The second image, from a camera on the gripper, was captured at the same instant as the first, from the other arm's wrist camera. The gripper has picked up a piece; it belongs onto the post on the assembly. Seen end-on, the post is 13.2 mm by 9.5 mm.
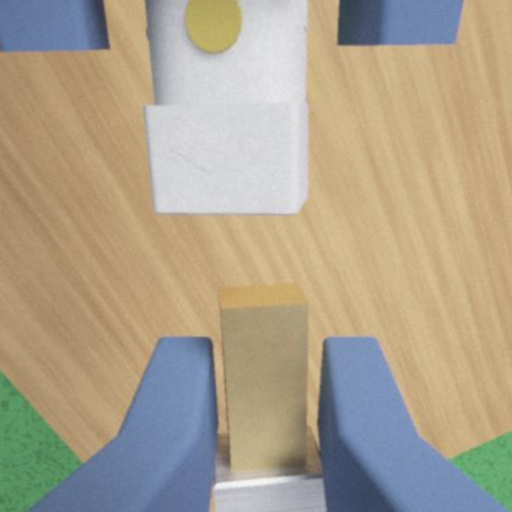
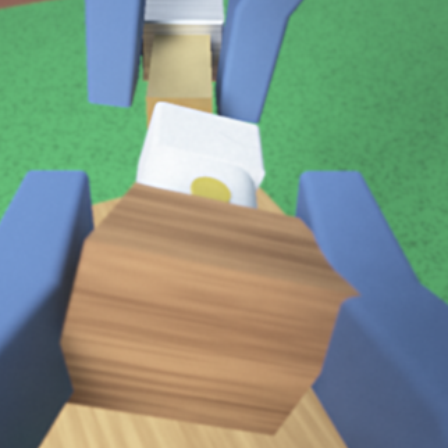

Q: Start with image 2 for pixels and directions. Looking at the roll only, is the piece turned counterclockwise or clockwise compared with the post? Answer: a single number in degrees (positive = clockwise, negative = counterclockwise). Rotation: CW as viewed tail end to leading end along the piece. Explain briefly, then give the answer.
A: Across its leading end, its midline runs from (147, 134) to (246, 158)
Matched to the post, that would run from (145, 146) to (249, 147)
So it's rolled about 16° clockwise
Answer: +16
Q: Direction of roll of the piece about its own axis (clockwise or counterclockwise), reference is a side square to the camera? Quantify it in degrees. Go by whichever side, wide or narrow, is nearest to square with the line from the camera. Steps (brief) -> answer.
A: Across its leading end, its midline runs from (147, 134) to (246, 158)
Square to the camera, that would run from (145, 146) to (249, 147)
So it's rolled about 16° clockwise
Answer: Clockwise, 16°
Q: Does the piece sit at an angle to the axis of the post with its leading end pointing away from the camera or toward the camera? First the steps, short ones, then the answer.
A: Leading end at (197, 146)
30 mm back along its center line: (196, 267)
If it were straight, that would be at (198, 262)
The difference has a component of 5.8 px away from the camera
At about 4.88 px/mm, that's 5.8 / 4.88 = 1.2 mm
Its tail end leans asin(1.2 / 30) = 2° that way, so its leading end points toward the camera
Answer: Toward
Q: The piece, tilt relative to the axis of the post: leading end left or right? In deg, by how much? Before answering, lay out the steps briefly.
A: Leading end at (197, 146)
30 mm back along its center line: (196, 267)
If it were straight, that would be at (198, 262)
The difference has a component of 1.5 px left
At about 6.86 px/mm, that's 1.5 / 6.86 = 0.2 mm
Its tail end leans asin(0.2 / 30) = 0° that way
Answer: 0°
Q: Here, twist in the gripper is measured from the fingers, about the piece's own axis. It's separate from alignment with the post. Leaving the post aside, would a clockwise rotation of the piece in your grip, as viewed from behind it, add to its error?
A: Yes
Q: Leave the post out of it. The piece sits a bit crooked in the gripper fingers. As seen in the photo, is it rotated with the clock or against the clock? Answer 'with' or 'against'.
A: with
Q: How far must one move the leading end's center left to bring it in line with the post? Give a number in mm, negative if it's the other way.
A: +3.6
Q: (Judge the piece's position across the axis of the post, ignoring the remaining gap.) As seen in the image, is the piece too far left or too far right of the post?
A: Too far right
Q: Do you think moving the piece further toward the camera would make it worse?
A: Yes
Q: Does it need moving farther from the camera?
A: Yes.
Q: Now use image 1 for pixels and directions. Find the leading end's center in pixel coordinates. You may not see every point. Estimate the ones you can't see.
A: (235, 205)
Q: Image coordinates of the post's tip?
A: (261, 295)
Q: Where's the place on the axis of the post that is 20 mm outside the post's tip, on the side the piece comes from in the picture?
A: (257, 159)
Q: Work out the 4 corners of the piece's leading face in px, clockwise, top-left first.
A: (151, 214), (185, 197), (307, 198), (297, 215)
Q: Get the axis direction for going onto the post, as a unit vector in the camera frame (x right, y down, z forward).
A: [0.02, 0.88, 0.47]
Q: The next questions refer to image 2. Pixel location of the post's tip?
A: (179, 117)
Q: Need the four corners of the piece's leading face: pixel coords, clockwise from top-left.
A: (157, 99), (260, 125), (233, 188), (137, 166)
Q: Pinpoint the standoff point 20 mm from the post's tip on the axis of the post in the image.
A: (177, 176)
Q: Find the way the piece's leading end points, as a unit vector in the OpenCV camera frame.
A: [0.01, -0.64, 0.77]
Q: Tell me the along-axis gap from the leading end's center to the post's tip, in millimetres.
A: 14.3 mm
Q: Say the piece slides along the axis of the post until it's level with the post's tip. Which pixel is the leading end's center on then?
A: (197, 107)
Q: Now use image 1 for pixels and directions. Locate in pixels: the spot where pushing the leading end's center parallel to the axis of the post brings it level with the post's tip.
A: (239, 302)
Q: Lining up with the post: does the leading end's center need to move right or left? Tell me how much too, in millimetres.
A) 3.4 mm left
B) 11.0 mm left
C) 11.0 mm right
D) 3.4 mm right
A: D
